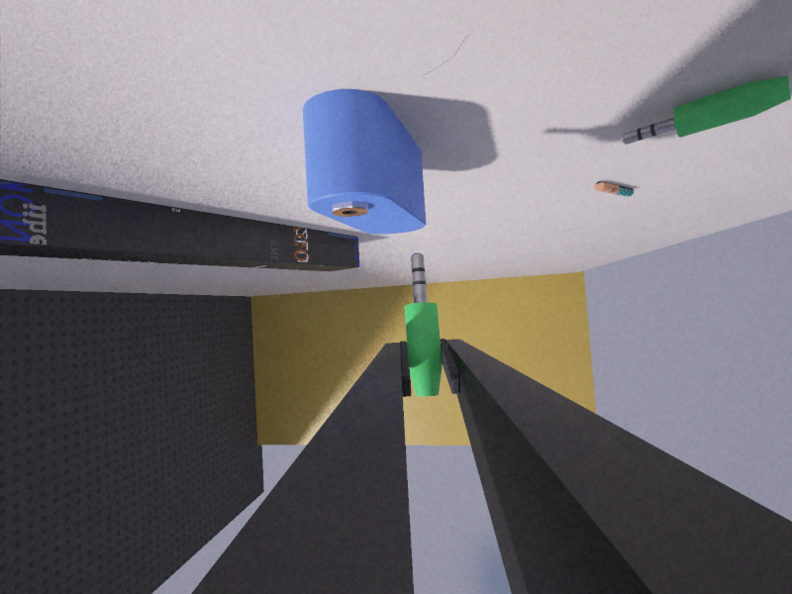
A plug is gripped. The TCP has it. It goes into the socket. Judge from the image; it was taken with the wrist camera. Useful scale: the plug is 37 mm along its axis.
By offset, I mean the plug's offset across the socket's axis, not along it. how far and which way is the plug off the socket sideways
16.8 mm right
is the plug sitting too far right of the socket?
yes
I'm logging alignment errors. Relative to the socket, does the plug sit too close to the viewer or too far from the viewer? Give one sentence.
It sits too far from the viewer.
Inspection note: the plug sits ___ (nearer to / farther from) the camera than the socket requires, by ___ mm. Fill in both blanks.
Farther from, 5.3 mm
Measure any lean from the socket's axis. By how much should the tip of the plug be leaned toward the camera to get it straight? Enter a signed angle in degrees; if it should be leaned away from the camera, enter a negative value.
10°
